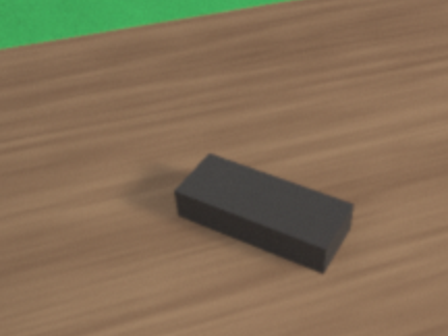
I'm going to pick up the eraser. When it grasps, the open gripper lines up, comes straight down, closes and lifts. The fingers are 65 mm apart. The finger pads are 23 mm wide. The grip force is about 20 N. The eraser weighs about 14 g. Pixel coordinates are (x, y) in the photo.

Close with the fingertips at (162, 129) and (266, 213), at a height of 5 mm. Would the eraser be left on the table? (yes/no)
yes
